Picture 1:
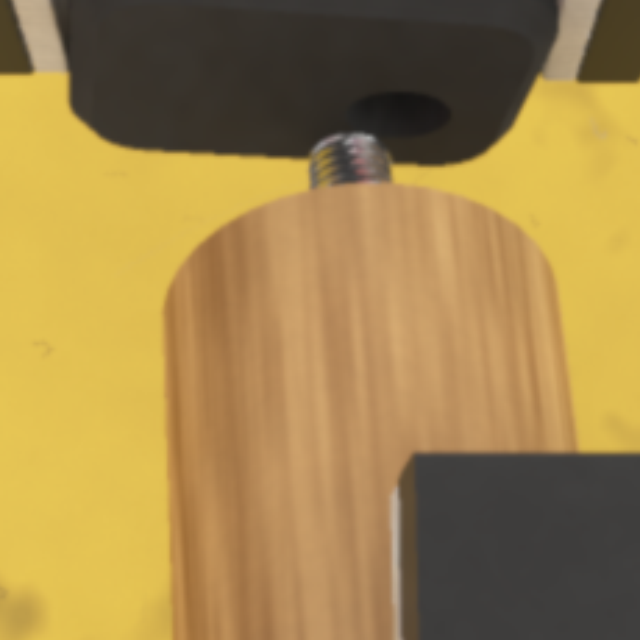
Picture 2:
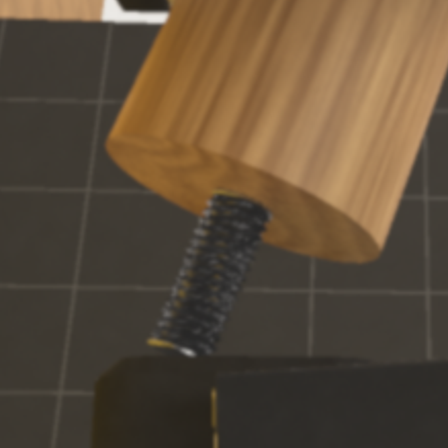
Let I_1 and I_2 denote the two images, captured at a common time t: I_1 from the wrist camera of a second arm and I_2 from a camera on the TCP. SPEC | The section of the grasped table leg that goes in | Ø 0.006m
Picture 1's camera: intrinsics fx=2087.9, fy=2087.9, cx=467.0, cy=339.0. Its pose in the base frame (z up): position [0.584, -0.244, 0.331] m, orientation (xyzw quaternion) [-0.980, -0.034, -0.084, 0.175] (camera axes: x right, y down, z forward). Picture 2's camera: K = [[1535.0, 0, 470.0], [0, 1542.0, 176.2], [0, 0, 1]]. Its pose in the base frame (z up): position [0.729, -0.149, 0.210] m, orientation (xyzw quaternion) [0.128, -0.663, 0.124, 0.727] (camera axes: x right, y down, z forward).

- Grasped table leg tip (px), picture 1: (349, 160)
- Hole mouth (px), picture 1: (398, 115)
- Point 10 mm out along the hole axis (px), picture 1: (401, 248)
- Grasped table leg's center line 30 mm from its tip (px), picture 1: (377, 508)
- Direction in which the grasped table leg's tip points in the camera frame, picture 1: [-0.09, -0.77, 0.63]
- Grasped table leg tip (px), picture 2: (178, 355)
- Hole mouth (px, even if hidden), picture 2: (220, 371)
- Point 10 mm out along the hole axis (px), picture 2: (225, 256)
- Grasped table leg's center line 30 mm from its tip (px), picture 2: (305, 54)
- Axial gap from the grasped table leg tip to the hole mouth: 2 mm
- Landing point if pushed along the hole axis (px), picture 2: (177, 376)
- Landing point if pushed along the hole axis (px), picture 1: (348, 137)
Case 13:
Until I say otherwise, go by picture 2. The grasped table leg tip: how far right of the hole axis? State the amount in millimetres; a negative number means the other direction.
-4
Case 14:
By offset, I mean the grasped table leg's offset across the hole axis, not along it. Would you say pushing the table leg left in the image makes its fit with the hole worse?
Yes
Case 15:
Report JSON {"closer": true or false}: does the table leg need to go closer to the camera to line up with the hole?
{"closer": true}
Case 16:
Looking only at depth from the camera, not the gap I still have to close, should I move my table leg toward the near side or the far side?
Toward the near side.
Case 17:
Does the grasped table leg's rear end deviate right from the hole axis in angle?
Yes
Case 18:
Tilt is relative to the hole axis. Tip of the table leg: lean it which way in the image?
Right
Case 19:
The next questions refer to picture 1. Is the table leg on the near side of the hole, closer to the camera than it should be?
No
